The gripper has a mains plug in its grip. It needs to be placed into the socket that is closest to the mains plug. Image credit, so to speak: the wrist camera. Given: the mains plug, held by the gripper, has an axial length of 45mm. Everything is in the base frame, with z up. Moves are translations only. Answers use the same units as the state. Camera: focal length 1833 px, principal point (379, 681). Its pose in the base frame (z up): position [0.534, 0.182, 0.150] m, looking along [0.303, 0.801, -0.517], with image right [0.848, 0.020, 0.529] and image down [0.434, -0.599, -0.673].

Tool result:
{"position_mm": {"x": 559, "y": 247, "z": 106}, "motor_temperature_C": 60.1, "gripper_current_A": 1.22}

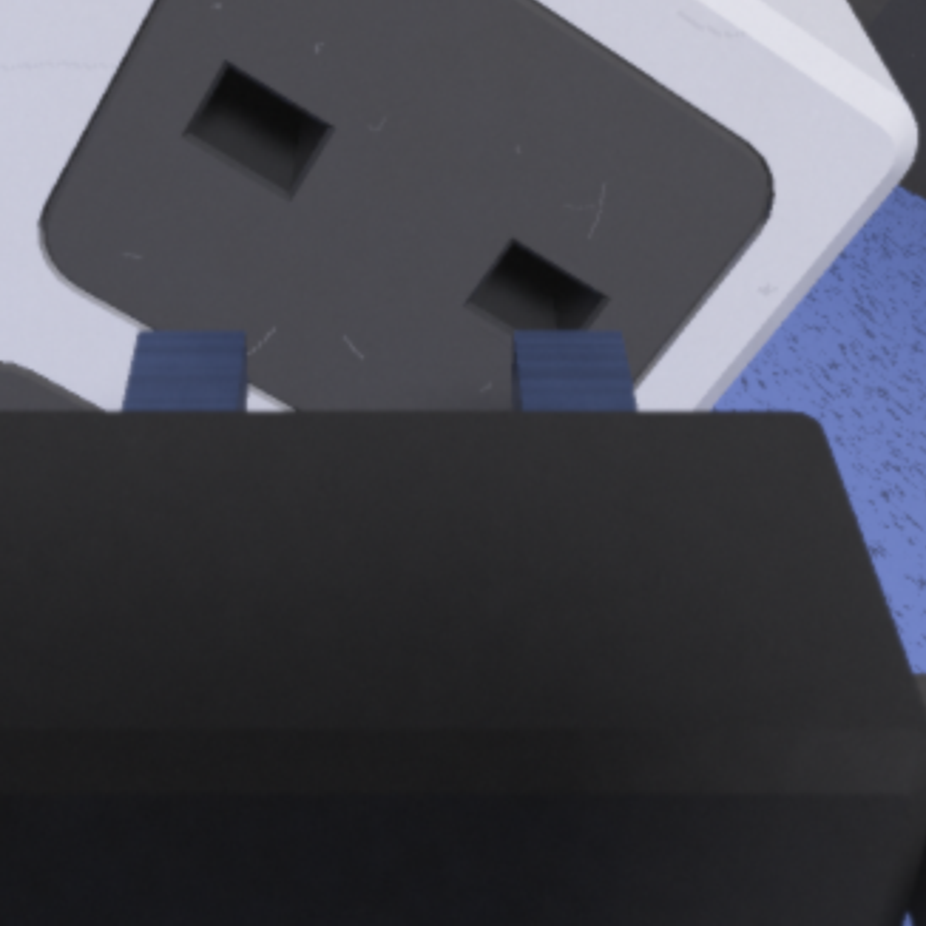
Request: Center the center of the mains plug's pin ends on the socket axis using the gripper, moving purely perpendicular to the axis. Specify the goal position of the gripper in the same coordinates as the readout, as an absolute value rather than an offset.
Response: {"x": 559, "y": 247, "z": 108}
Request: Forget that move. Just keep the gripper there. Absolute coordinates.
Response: {"x": 559, "y": 247, "z": 106}
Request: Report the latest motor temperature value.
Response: 60.1 C
